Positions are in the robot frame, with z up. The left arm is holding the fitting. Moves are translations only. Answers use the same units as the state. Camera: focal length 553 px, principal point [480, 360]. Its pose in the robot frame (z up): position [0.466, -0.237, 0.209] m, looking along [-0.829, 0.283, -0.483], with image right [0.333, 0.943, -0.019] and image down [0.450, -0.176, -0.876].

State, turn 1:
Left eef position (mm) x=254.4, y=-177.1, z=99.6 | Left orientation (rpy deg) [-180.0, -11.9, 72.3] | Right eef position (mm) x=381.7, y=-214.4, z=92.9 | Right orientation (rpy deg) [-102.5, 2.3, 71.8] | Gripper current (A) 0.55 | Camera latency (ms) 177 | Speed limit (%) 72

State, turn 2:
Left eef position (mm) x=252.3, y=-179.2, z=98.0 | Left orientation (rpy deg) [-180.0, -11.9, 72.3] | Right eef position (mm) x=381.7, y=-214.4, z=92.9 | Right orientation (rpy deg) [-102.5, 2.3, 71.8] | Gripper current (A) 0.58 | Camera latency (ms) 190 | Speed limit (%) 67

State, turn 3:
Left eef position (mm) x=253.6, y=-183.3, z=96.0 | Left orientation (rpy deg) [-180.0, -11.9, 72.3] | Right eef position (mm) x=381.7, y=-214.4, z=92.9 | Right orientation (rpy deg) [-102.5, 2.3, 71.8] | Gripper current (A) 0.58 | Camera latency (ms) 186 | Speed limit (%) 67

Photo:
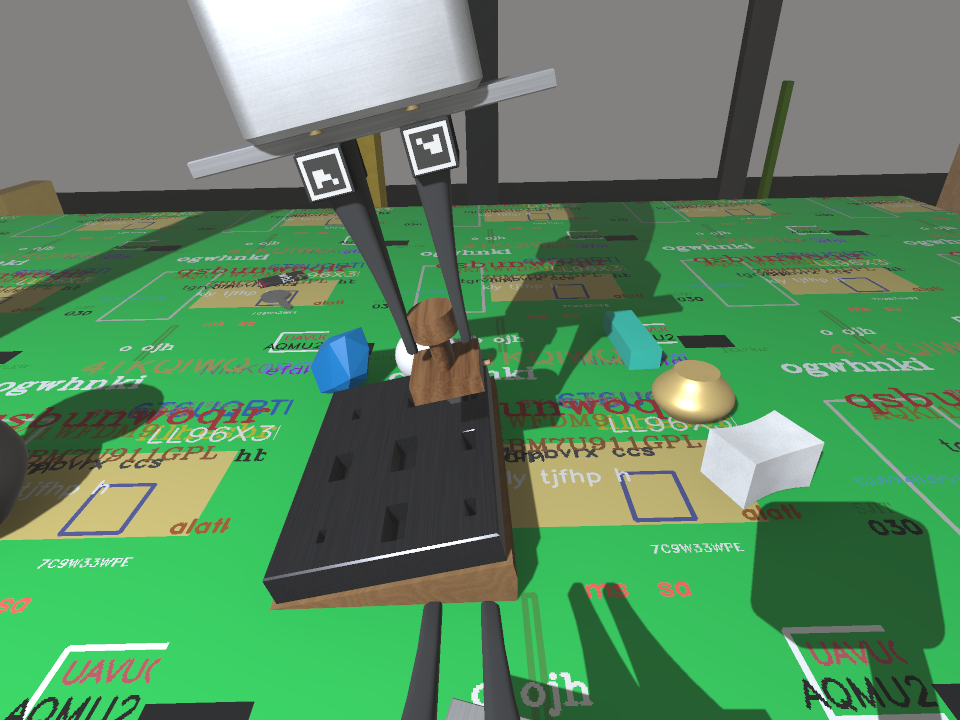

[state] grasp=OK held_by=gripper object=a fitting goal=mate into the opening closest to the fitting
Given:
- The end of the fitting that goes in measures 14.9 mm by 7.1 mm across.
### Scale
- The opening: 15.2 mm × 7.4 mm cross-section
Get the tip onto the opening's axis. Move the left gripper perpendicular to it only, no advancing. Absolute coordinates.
x=253.6, y=-183.3, z=96.0
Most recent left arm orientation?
[-180.0, -11.9, 72.3]
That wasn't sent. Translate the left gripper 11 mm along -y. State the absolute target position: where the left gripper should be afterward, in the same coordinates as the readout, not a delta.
x=253.6, y=-194.3, z=96.0
